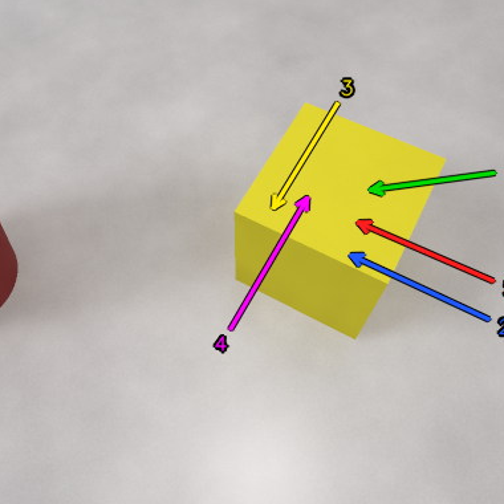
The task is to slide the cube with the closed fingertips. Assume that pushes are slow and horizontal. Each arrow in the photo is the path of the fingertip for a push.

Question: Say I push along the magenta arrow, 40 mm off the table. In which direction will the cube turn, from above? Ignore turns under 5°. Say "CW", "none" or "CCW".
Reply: CW
